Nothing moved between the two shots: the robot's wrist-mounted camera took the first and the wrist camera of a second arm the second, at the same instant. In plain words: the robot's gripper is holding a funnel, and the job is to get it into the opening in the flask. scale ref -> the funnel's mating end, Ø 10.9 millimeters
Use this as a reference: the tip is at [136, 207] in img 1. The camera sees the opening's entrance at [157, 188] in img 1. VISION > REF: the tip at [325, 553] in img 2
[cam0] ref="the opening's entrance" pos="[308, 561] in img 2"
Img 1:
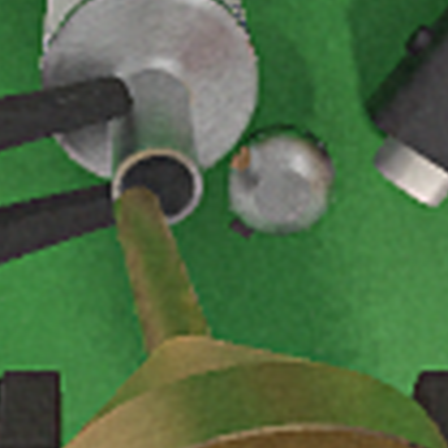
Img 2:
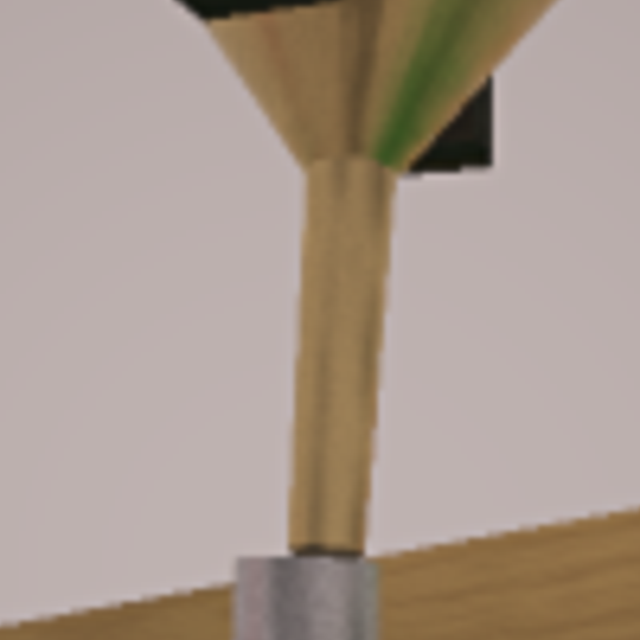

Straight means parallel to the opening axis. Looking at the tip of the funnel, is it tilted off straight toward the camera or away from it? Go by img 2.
Toward
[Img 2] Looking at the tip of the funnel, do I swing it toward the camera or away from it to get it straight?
Away
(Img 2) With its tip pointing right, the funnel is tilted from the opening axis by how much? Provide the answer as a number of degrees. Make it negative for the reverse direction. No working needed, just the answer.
-2
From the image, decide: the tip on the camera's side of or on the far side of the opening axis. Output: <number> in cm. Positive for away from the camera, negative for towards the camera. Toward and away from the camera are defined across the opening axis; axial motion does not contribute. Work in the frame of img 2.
-0.5
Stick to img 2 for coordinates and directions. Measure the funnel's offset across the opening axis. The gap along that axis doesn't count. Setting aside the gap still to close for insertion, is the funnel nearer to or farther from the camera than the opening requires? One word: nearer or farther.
nearer
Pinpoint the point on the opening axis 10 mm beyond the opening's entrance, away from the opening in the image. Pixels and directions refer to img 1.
[159, 217]
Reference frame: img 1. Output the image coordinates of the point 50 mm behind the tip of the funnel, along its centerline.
[189, 380]
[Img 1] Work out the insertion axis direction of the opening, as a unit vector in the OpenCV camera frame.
[0.00, -0.65, 0.76]
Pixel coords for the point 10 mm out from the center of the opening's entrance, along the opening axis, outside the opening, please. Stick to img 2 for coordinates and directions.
[311, 474]
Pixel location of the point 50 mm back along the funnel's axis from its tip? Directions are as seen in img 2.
[352, 145]
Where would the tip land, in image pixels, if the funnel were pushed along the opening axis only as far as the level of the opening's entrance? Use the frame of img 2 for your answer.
[325, 559]
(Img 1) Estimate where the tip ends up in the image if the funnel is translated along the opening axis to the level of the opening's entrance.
[136, 205]
